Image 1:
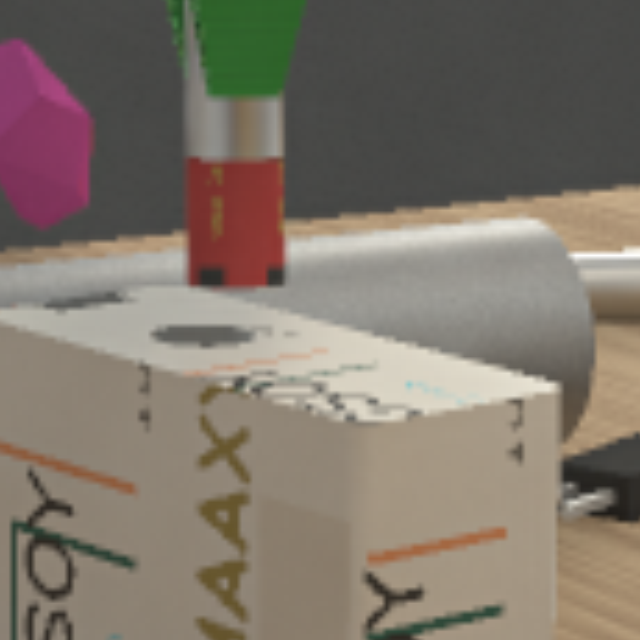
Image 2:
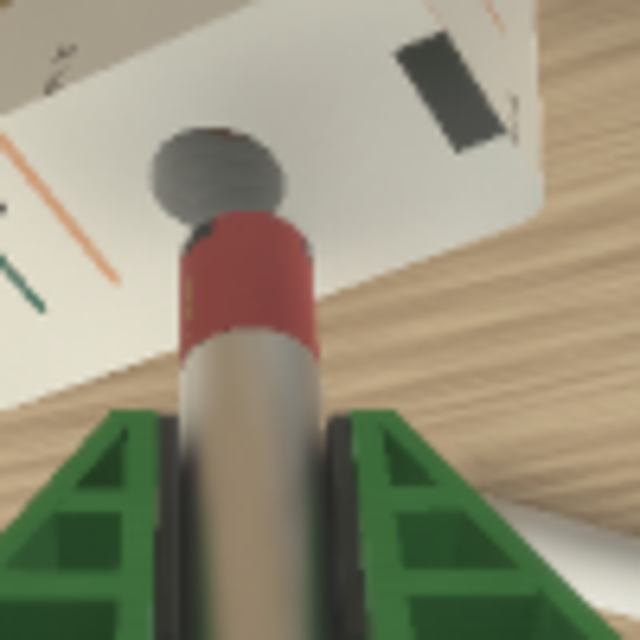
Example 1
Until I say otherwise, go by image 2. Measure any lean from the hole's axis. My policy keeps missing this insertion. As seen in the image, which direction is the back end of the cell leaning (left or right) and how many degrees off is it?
Right, 7 degrees

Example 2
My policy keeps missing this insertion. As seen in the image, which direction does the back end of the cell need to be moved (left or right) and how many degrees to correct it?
Left, 7 degrees

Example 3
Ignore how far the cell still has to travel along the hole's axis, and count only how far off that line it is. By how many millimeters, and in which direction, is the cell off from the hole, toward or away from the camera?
3.4 mm away from the camera

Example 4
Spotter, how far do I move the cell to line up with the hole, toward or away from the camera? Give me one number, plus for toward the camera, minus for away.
+3.4 mm

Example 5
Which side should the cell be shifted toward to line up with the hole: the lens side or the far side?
the lens side

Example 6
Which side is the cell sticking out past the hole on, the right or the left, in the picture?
right
